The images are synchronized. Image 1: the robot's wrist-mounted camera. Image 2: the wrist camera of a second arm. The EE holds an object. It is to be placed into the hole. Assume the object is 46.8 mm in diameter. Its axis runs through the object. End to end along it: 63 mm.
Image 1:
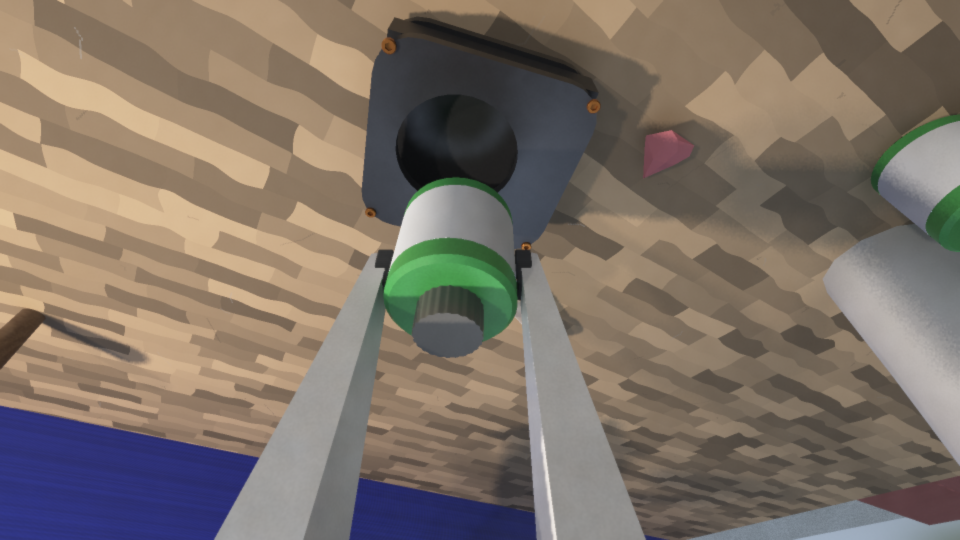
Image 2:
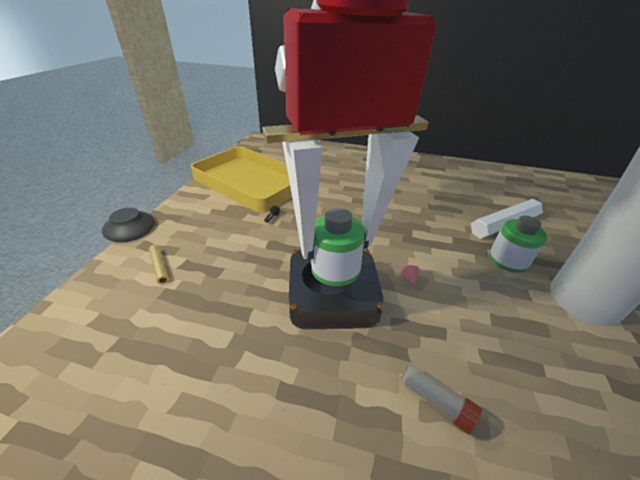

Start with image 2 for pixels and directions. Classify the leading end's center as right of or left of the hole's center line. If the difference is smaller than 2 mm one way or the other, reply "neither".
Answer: Right
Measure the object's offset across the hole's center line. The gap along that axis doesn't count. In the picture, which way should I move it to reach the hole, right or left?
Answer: left
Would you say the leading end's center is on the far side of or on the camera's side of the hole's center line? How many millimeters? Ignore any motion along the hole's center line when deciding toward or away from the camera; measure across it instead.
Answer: 17 mm to the camera's side
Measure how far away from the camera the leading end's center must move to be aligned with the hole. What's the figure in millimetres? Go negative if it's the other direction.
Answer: 17
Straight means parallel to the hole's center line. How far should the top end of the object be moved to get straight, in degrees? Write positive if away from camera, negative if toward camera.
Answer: -2°
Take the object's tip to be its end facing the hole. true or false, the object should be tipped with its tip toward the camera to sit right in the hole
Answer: false
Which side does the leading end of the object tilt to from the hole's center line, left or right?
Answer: Right
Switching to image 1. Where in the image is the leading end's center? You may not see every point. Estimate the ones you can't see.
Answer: (458, 222)
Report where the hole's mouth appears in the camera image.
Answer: (456, 155)
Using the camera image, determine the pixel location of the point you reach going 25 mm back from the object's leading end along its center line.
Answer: (455, 260)
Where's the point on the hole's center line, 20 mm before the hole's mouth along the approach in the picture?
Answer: (454, 180)
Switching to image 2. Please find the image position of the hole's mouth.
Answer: (327, 274)
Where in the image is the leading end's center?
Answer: (335, 270)
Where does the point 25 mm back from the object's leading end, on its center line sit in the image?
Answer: (336, 249)
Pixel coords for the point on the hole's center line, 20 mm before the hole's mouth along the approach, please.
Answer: (328, 261)
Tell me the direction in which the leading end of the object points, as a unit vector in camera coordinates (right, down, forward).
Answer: [0.00, 0.80, 0.60]
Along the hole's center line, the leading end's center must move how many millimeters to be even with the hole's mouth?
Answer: 25 mm
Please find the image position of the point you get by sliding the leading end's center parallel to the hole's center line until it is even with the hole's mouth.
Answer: (334, 287)
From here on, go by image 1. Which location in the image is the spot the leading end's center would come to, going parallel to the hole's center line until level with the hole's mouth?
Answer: (461, 190)
